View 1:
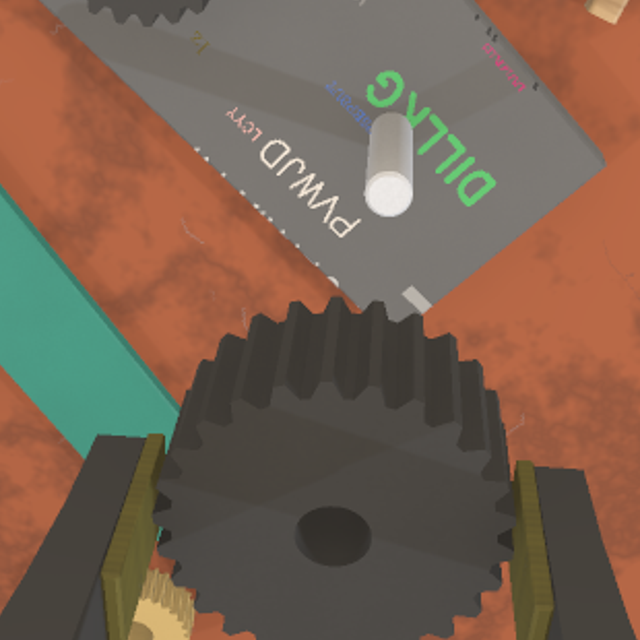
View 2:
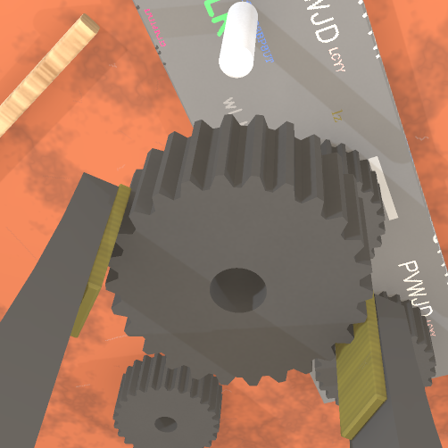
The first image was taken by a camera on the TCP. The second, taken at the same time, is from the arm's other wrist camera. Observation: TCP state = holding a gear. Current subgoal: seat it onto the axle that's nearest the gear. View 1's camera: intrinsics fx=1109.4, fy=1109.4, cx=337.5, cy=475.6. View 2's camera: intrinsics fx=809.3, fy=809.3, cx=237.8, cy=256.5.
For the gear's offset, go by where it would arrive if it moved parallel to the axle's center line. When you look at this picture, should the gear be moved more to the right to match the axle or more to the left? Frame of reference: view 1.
right
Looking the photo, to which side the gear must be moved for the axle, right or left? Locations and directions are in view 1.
Right
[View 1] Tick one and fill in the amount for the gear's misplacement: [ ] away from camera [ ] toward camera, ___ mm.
Away from camera, 4.3 mm
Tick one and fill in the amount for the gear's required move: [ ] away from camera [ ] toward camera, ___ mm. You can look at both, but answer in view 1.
Toward camera, 4.3 mm
